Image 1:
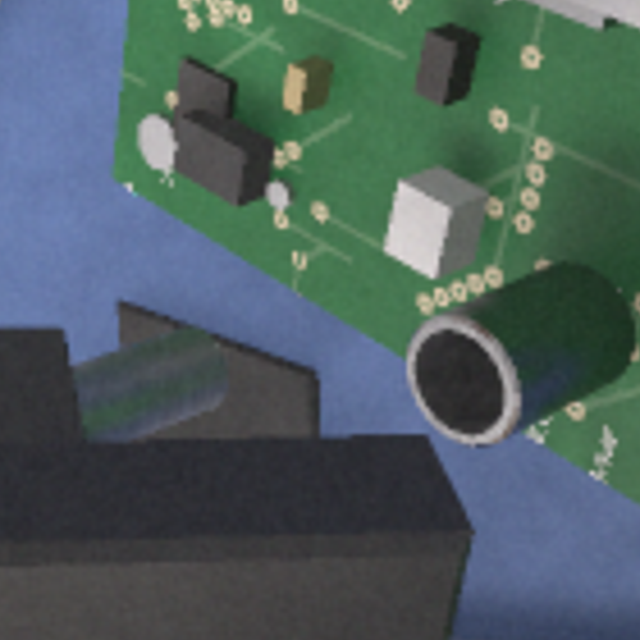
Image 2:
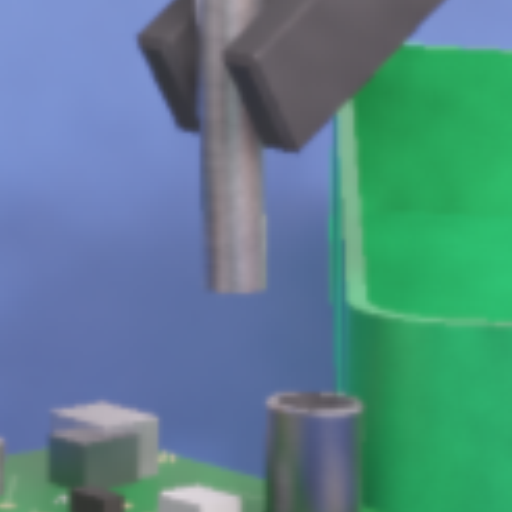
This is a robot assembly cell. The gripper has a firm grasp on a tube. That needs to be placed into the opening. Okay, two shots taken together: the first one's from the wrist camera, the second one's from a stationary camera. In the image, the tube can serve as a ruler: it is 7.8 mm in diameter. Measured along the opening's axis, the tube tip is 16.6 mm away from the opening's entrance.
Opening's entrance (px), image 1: (458, 382)
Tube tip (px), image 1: (197, 367)
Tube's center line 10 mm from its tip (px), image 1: (113, 398)
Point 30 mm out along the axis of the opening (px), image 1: (208, 504)
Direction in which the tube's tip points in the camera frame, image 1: [0.80, -0.26, 0.54]
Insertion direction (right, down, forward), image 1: [0.81, -0.32, 0.49]
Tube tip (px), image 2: (234, 288)
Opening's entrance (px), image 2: (315, 401)
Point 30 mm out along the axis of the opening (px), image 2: (322, 169)
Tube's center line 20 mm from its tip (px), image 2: (231, 126)
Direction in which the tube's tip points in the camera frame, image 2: [-0.02, 0.97, 0.25]
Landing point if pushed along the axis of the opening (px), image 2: (231, 419)
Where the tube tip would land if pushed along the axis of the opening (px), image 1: (326, 312)

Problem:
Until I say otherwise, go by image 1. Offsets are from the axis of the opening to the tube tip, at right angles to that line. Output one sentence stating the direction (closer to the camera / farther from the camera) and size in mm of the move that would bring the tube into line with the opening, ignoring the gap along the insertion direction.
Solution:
Move it 11.3 mm closer to the camera.

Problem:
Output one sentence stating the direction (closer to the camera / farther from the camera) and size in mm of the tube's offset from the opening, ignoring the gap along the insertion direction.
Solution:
The tube is 11.3 mm farther from the camera.

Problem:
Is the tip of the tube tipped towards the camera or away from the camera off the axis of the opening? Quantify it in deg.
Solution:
3° away
